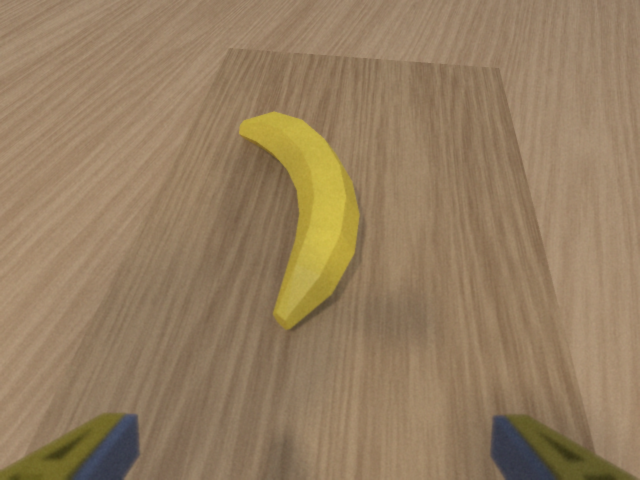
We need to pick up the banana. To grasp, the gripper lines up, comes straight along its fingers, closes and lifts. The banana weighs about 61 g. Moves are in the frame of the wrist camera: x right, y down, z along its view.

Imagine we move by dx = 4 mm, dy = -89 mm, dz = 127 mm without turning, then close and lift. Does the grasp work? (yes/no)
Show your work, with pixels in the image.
Open fingertips: (257, 136) and (396, 137)
Their height above the table: 33 mm
Way in: clear.
Between the pads: nothing. They close 6 mm to the side of it.
Answer: no

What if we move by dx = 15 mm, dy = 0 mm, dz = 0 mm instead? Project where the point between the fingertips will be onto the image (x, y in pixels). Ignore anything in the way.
(389, 435)

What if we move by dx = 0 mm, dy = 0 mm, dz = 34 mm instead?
(316, 377)

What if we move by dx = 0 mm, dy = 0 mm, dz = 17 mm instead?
(316, 401)
